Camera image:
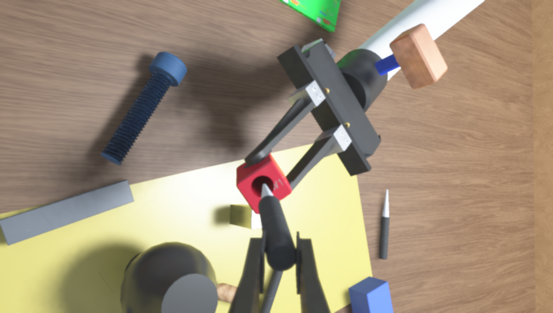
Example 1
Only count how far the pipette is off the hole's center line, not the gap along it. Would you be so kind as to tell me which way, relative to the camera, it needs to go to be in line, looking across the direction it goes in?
Away from the camera
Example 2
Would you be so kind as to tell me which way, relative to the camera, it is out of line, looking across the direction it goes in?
Toward the camera
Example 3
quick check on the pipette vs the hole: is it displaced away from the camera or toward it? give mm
toward the camera, 4.4 mm
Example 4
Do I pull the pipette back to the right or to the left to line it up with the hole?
left
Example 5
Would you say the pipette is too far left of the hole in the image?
No
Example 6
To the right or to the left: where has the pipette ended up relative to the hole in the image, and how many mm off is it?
To the right, 1.2 mm
